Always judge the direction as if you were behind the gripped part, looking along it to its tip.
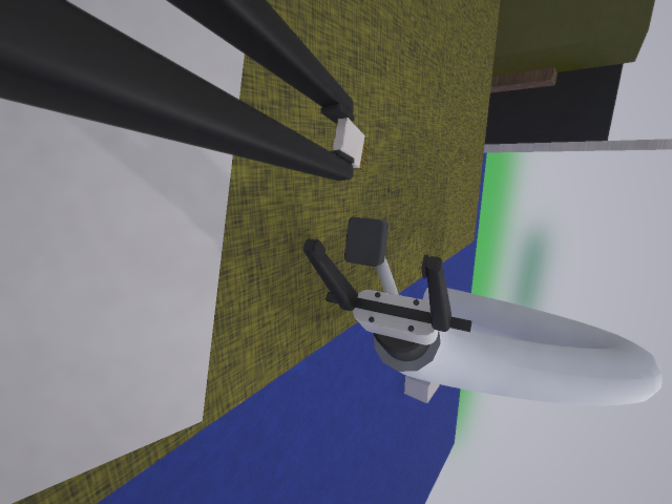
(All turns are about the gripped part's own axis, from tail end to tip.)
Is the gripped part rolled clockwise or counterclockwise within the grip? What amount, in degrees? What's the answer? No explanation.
Clockwise, 7°
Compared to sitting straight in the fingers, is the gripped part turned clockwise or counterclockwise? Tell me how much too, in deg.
Clockwise, 7°
